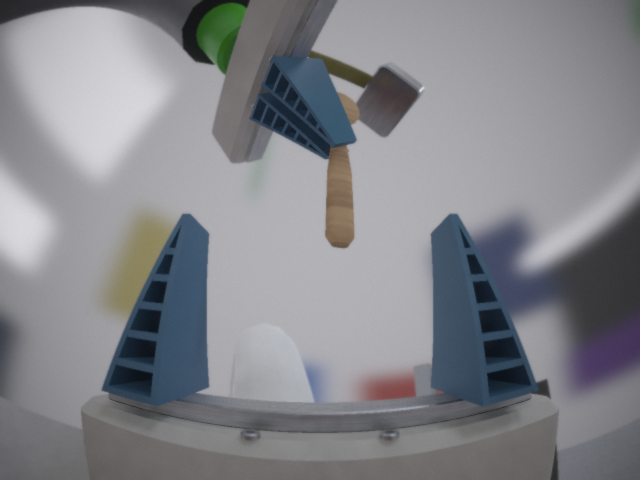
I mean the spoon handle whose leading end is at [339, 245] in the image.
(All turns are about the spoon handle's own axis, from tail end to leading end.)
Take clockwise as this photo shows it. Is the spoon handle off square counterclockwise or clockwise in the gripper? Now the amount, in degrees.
Counterclockwise, 14 degrees
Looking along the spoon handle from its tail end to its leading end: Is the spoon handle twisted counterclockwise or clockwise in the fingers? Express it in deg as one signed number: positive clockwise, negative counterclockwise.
+14
